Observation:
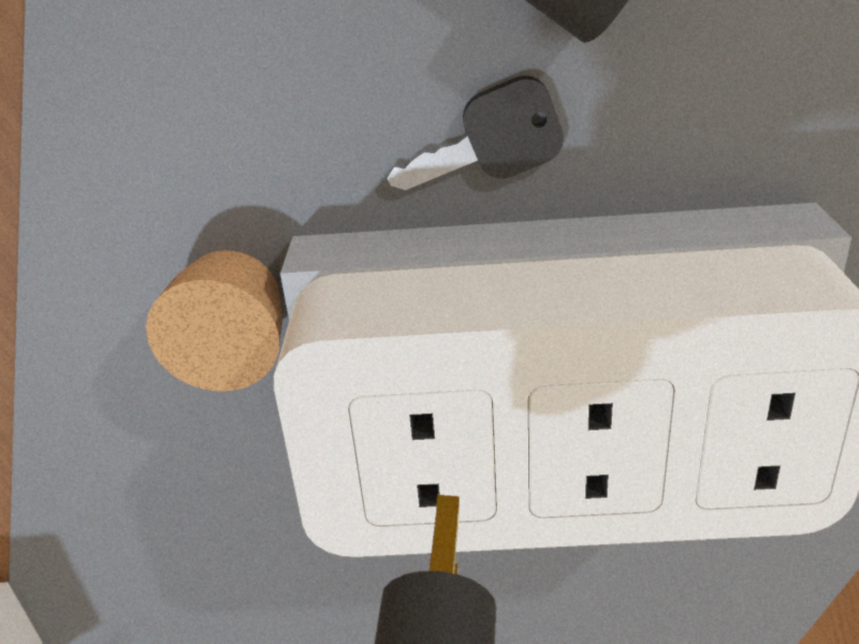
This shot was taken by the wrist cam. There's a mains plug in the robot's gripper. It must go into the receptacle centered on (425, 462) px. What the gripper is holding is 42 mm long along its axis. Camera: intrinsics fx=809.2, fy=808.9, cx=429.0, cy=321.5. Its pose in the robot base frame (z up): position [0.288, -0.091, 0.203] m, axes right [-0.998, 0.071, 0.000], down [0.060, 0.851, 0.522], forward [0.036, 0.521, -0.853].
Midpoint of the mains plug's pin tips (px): [448, 537]
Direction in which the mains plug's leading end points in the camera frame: [0.10, -0.66, 0.74]
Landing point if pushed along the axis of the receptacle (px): [445, 412]
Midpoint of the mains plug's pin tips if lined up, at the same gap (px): [425, 591]
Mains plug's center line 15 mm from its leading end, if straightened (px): [450, 601]
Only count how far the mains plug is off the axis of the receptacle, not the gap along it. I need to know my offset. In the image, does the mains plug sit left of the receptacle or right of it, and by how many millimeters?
Right of it, 5 mm
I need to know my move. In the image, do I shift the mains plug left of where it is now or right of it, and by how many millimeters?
Left of it, 5 mm
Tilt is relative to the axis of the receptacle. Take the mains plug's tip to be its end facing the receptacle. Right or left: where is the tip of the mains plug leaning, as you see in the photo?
right
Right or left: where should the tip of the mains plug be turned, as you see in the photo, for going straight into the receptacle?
left
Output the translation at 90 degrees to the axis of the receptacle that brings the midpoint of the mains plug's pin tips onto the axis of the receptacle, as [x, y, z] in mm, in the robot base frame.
[5.6, 14.8, 0.0]
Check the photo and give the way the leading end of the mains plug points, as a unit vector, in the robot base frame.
[-0.12, -0.17, -0.98]
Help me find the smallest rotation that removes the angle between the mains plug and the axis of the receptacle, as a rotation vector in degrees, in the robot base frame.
[10, -7, 0]
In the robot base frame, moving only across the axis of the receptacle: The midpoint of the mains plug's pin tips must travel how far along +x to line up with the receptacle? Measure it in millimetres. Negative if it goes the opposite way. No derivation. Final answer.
6
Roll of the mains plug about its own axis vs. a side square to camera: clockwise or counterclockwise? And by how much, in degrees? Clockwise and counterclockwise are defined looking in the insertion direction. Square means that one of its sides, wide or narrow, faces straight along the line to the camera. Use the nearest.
3° counterclockwise
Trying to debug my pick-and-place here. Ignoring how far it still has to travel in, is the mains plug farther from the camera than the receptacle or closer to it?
Closer
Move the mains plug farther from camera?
Yes
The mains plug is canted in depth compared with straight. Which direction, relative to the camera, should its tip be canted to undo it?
Away from the camera
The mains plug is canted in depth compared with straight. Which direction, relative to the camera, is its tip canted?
Toward the camera
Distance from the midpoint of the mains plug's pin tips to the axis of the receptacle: 16 mm
